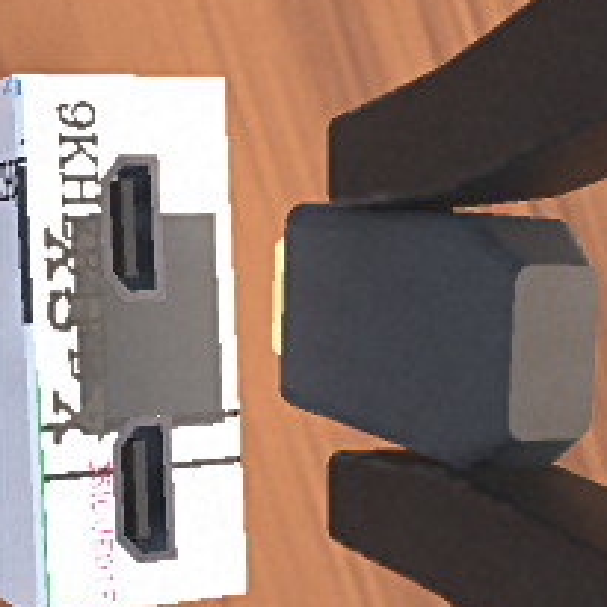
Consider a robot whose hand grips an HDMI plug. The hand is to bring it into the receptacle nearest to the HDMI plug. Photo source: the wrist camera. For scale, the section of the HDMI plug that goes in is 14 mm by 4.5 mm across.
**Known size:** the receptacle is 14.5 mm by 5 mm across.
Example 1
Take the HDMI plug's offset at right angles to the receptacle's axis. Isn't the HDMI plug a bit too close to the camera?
No

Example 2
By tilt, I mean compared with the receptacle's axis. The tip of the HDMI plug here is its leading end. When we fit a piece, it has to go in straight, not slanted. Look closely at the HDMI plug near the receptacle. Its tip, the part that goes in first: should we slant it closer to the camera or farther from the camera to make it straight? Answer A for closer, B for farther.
A

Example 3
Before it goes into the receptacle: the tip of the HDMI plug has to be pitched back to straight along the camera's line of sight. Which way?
Toward the lens

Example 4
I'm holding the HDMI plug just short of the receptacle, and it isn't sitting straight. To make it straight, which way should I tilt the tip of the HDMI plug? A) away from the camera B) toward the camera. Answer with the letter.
B

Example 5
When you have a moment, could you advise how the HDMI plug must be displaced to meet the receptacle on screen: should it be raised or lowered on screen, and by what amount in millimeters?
Raised, 9 mm

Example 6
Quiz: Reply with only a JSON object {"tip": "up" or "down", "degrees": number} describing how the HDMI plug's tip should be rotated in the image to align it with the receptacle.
{"tip": "down", "degrees": 5}

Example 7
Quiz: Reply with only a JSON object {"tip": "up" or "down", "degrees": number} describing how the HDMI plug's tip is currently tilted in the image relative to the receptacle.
{"tip": "up", "degrees": 5}

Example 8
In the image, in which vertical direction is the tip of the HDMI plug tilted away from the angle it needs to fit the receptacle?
Up

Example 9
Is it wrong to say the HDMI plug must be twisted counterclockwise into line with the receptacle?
No

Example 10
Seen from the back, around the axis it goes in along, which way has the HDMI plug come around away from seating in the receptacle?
Clockwise
